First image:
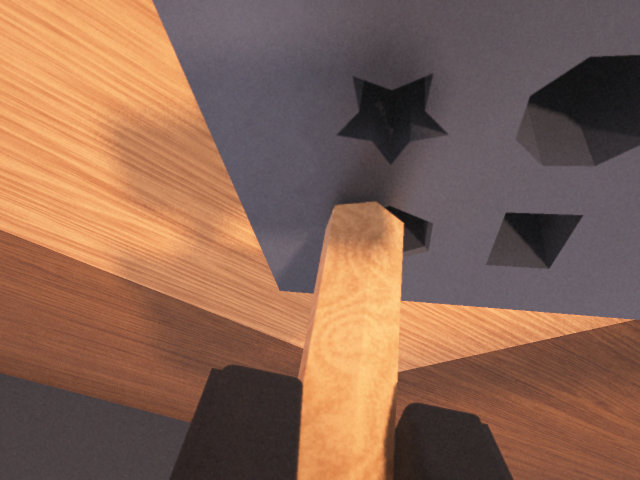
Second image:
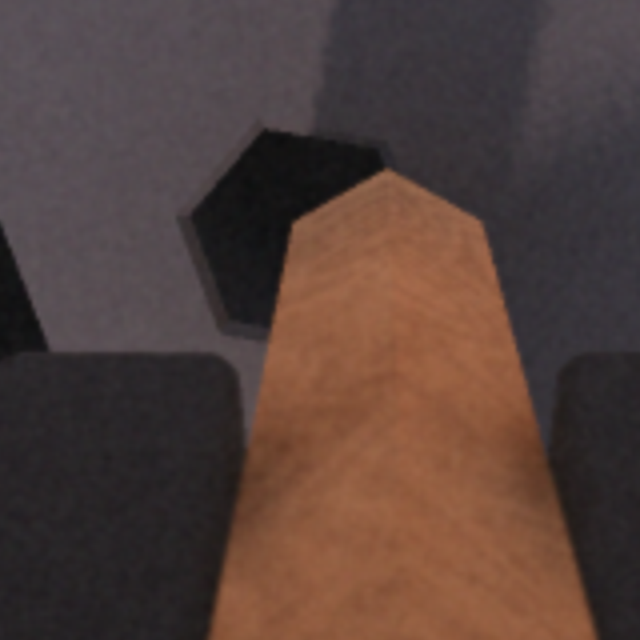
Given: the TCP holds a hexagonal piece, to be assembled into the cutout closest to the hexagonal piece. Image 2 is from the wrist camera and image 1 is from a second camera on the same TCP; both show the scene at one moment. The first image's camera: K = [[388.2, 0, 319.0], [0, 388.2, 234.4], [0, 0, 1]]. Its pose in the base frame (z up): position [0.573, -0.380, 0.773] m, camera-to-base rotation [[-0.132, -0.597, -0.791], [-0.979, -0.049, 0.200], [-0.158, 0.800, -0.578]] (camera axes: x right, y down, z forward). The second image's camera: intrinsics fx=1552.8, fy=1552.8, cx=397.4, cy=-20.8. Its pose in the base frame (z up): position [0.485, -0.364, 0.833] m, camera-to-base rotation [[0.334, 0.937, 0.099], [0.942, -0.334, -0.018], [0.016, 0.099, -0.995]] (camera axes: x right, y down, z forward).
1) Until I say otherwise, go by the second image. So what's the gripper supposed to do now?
Twist the hexagonal piece 19.5° counterclockwise, as seen from its back end. Shift the hexagonal piece 6.1 mm left and 1.9 mm towards the camera. Then push it straight in.
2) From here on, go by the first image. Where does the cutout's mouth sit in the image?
(389, 236)
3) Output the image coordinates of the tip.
(363, 222)
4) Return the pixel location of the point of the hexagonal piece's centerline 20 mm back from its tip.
(352, 319)
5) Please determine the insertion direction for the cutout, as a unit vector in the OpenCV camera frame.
[0.16, -0.80, 0.58]
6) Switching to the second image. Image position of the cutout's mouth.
(303, 238)
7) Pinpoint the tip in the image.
(387, 271)
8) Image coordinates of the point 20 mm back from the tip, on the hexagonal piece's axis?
(390, 370)
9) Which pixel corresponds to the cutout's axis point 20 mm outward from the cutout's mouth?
(287, 330)
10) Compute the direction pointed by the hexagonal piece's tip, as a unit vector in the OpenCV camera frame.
[-0.02, -0.10, 0.99]
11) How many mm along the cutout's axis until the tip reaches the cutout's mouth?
0.1 mm
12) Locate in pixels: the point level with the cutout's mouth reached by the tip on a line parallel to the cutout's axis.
(387, 270)
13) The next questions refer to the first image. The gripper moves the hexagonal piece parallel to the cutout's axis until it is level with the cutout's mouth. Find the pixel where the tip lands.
(364, 221)
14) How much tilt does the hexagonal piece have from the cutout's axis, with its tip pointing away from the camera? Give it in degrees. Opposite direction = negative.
0.0
